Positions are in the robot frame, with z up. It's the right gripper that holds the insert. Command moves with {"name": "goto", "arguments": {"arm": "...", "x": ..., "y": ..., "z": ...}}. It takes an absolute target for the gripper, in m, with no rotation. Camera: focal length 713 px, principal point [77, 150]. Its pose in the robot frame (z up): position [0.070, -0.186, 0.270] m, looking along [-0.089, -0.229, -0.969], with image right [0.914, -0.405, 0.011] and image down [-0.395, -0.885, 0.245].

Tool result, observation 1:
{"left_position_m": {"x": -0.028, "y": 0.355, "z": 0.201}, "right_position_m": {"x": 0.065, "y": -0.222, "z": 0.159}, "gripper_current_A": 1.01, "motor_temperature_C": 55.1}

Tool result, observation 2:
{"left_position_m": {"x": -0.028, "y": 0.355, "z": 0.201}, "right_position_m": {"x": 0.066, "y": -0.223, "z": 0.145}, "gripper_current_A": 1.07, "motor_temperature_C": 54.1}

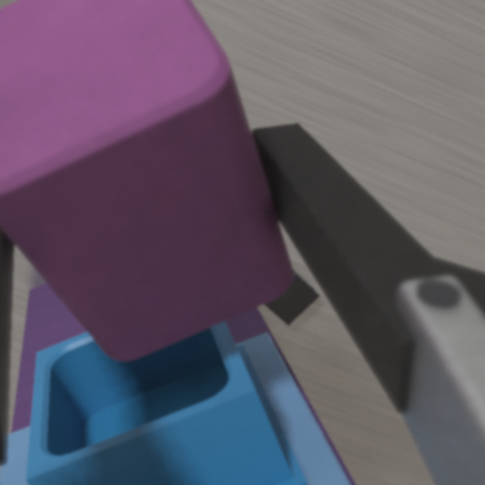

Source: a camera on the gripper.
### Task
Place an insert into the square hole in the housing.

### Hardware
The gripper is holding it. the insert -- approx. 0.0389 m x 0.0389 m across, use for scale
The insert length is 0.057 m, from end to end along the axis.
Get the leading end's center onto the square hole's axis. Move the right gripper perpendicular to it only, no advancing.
{"name": "goto", "arguments": {"arm": "right", "x": 0.047, "y": -0.223, "z": 0.141}}
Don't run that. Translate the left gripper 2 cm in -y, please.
{"name": "goto", "arguments": {"arm": "left", "x": -0.028, "y": 0.335, "z": 0.201}}
